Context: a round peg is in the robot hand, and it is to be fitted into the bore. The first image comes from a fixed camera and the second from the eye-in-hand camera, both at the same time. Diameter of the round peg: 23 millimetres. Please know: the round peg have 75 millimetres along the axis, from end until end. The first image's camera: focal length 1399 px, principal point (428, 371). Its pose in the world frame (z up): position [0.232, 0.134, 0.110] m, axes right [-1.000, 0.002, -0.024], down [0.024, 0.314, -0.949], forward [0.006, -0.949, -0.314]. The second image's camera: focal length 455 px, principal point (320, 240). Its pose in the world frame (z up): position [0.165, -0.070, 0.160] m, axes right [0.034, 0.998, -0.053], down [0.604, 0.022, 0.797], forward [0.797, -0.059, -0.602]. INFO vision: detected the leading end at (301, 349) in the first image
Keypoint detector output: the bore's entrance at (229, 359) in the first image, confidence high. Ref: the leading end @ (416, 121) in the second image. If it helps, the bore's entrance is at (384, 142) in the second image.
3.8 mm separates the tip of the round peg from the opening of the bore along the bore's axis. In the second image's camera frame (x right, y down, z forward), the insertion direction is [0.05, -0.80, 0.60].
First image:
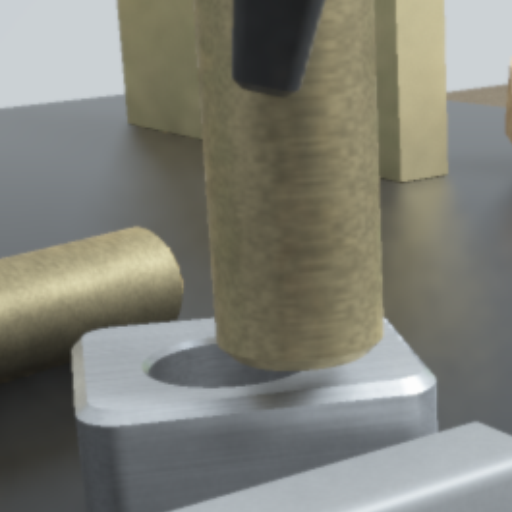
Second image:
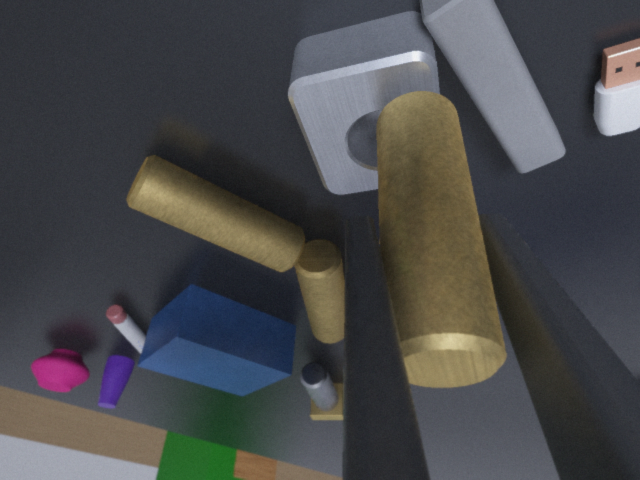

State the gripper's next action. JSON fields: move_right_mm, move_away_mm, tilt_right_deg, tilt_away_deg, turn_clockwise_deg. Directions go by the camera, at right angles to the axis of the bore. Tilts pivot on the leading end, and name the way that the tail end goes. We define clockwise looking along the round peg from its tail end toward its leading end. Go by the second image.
{"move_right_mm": -10.0, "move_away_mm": 9.7, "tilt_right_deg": 0, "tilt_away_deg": 0, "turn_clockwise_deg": 0}
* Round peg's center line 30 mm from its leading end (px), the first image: (290, 132)
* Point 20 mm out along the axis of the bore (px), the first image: (219, 224)
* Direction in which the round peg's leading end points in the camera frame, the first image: [0.02, 0.95, 0.31]
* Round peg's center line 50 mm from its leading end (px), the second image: (432, 263)
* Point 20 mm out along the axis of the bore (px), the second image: (386, 188)
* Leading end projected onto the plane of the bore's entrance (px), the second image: (415, 113)
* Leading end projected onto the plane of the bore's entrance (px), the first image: (302, 376)
